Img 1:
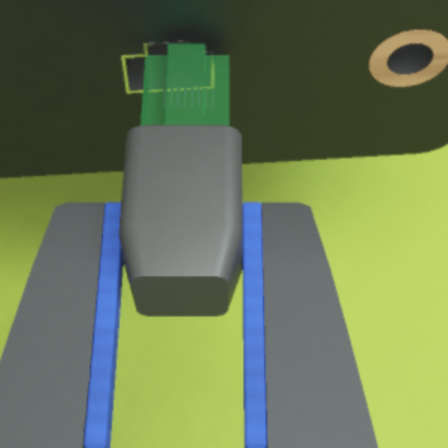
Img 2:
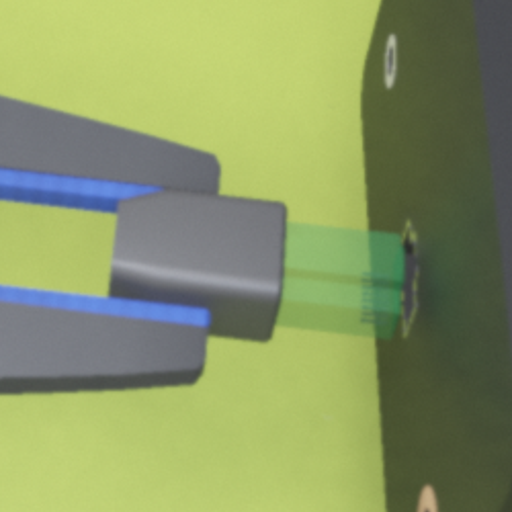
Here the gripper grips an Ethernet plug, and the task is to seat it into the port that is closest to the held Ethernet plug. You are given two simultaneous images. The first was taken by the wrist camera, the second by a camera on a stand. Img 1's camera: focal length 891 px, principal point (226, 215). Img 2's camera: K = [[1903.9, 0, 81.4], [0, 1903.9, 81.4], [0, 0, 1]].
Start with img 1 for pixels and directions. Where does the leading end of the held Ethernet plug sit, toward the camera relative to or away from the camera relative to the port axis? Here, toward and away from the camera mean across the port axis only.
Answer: toward
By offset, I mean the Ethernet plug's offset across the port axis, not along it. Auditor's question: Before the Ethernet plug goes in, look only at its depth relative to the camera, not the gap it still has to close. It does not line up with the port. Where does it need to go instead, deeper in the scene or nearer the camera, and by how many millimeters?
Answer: Deeper in the scene, 2.4 mm
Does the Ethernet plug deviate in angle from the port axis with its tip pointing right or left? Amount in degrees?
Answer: right, 4°
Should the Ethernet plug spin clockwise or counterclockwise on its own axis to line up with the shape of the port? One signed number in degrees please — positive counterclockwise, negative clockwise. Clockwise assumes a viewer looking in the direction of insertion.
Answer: 0
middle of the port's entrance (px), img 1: (169, 72)
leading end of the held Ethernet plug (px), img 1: (188, 70)
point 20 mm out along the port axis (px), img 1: (174, 185)
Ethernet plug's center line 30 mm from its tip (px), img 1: (182, 251)
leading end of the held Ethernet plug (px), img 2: (397, 287)
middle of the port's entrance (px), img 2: (407, 278)
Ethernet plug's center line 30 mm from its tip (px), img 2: (161, 259)
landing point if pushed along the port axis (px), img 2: (412, 287)
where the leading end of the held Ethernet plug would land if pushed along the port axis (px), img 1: (187, 60)
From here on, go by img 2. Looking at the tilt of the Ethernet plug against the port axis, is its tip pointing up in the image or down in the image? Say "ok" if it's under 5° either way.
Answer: ok
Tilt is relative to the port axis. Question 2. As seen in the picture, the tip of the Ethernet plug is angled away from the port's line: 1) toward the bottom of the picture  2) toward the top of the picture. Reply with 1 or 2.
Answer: 1
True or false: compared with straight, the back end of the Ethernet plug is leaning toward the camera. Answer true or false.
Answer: false
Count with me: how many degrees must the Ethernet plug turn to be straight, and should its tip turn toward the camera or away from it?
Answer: 2 degrees, away from the camera.
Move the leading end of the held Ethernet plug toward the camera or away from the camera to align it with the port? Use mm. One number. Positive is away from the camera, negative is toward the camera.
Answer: 3.4
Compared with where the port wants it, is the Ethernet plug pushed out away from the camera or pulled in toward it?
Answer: Pulled in
